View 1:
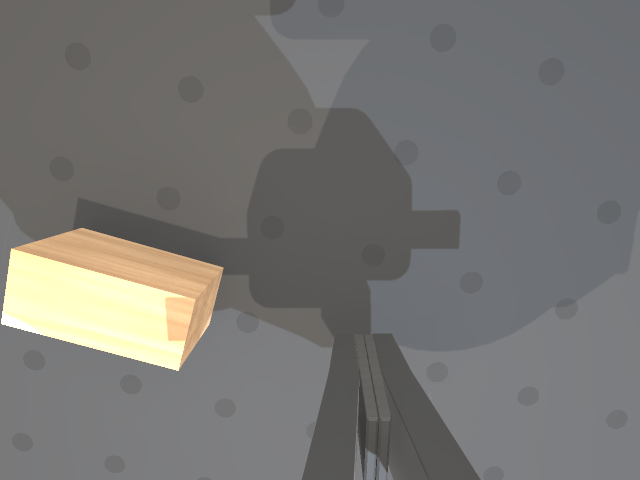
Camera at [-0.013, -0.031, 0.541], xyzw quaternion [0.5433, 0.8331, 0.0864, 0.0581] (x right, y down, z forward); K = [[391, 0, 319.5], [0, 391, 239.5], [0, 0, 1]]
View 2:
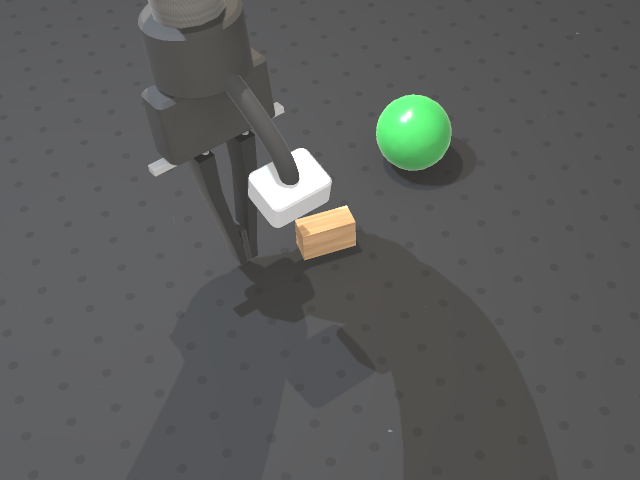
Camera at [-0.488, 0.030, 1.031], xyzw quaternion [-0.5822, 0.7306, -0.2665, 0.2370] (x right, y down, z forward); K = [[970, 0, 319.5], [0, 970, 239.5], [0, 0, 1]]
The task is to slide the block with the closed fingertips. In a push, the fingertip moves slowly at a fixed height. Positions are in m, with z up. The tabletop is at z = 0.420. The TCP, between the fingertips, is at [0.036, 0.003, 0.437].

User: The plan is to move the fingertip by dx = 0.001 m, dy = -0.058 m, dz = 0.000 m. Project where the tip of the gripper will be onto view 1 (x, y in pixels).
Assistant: [170, 286]

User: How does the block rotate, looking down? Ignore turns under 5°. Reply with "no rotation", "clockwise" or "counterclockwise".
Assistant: counterclockwise
